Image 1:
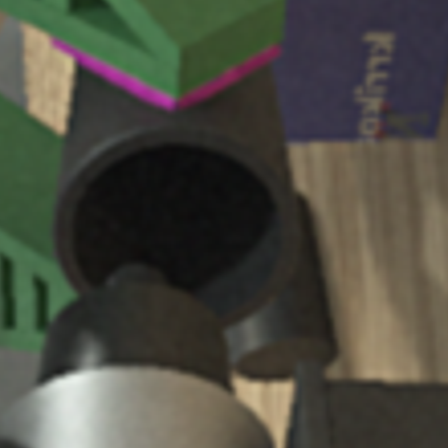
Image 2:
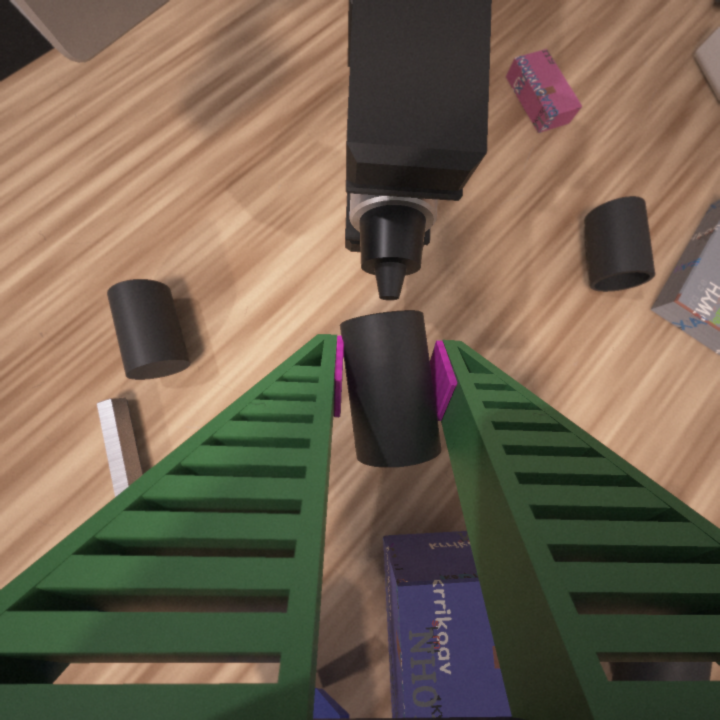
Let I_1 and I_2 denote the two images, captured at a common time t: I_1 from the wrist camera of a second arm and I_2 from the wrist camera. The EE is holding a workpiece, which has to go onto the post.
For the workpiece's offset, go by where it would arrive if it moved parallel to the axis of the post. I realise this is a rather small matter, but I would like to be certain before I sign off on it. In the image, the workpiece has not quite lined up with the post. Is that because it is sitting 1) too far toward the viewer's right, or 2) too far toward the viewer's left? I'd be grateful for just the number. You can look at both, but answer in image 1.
1

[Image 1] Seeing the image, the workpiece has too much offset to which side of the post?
The right

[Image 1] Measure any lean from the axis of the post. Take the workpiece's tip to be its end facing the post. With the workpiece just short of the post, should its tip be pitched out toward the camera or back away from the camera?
Back away from the camera

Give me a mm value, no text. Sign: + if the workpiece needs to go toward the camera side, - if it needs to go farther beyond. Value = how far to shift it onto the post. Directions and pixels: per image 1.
-1

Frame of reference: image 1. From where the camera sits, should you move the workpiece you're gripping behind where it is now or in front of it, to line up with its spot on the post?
Behind

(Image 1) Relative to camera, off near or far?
Near
